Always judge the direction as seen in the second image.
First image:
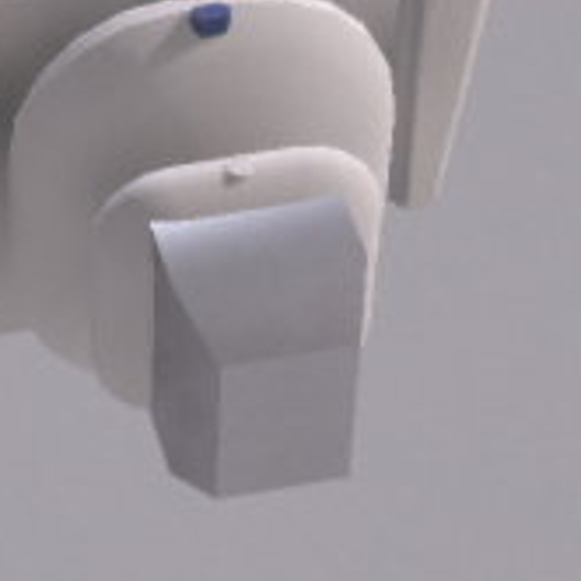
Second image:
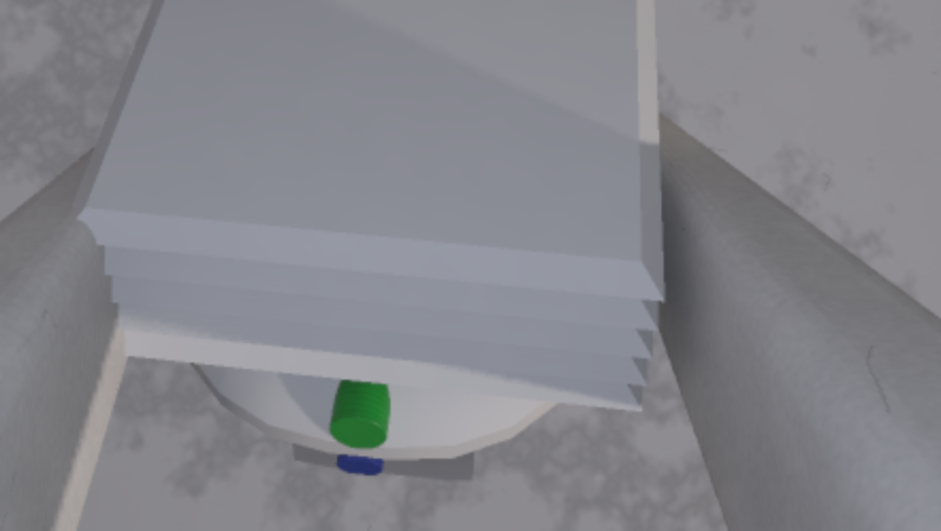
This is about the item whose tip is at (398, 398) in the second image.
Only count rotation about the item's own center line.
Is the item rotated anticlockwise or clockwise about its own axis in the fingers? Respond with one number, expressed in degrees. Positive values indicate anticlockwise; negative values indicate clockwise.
-8
